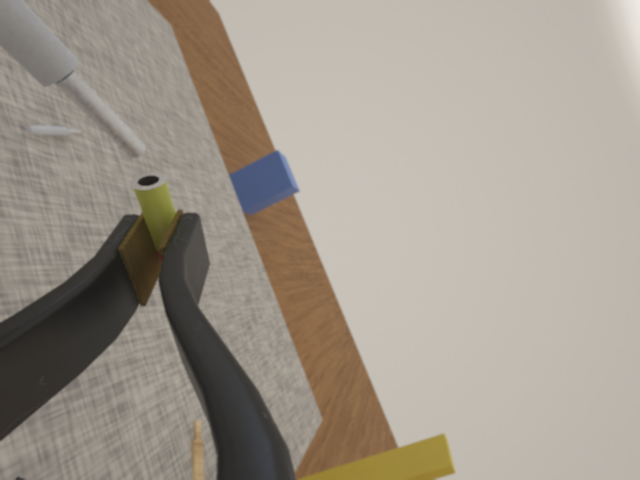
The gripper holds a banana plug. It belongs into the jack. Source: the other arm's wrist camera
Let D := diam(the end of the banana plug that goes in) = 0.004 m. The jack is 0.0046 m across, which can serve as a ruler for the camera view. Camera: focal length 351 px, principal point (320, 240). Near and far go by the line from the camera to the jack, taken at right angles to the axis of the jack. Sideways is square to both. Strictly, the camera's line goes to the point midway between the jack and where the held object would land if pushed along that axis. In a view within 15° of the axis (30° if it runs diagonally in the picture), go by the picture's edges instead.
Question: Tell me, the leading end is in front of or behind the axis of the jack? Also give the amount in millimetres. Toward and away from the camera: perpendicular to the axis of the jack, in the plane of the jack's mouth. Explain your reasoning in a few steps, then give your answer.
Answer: Leading end at (140, 153), jack at (148, 180)
Gap along the axis ≈ 7.3 mm
Pushed straight in, it lands at (150, 183)
Its miss has a component of 3.2 px toward the viewer
Scale that way ≈ 2.24 px/mm
Offset = 3.2 / 2.24 = 1.4 mm
So: in front, 1.4 mm
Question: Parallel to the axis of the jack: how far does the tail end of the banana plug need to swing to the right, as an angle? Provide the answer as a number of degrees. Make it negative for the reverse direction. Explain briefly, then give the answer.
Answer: Leading end at (140, 153)
20 mm back along its center line: (50, 62)
If it were straight, that would be at (103, 45)
The difference has a component of 57.8 px to the left
At about 6.8 px/mm, that's 57.8 / 6.8 = 8.5 mm
Its tail end leans asin(8.5 / 20) = 25° that way, so its leading end points to the right
So: 25
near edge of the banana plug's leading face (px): (140, 156)
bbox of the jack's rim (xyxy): [137, 175, 159, 186]
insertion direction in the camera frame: [-0.02, 0.76, 0.65]
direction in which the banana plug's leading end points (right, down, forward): [0.36, 0.57, 0.74]
